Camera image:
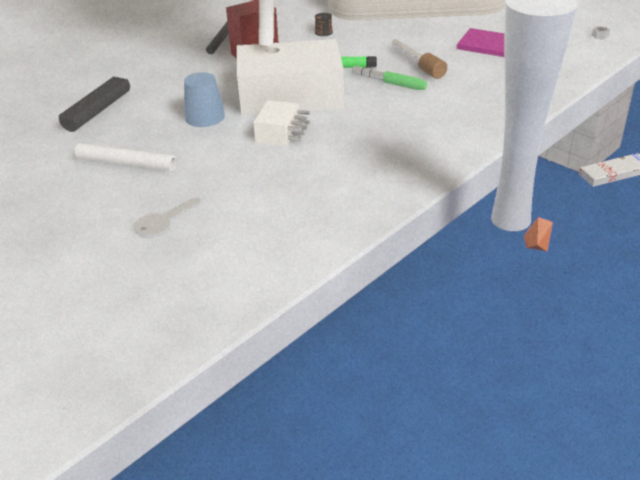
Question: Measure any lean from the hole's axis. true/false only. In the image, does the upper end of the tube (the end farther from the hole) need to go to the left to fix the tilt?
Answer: true
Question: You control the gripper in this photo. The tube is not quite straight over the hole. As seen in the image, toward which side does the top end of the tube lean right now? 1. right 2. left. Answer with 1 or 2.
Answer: 1
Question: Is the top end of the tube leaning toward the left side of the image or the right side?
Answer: Right side
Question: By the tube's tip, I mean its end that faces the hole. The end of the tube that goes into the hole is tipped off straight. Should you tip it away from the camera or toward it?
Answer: away
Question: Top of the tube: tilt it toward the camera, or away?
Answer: Toward
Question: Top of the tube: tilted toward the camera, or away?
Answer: Away
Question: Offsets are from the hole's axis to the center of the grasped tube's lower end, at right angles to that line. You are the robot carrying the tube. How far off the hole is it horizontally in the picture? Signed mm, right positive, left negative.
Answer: -4.7 mm
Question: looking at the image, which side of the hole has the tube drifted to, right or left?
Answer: left
